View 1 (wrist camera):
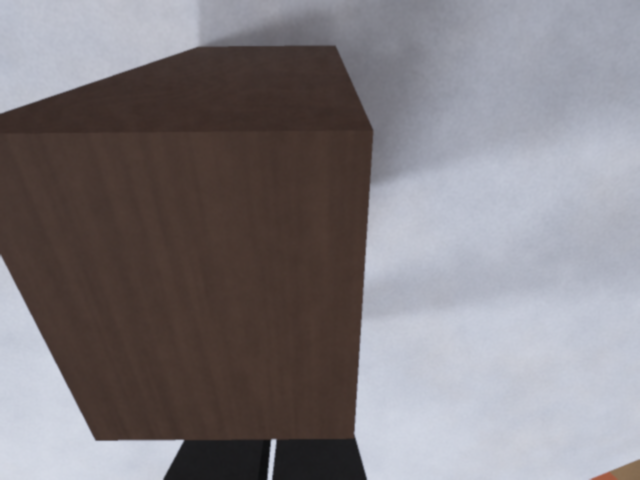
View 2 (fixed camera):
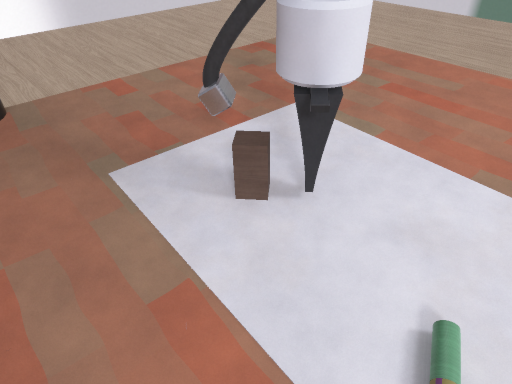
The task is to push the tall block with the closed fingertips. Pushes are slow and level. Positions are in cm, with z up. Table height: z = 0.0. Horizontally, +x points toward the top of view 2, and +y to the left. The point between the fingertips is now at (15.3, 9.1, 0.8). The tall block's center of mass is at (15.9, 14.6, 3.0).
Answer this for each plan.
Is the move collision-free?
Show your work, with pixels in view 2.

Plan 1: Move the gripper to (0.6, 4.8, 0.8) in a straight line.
Path of the gripper's tip: (308, 187) to (398, 319)
Height above the table: 0.8 cm to 0.8 cm
Nothing is in the way.
Answer: Yes
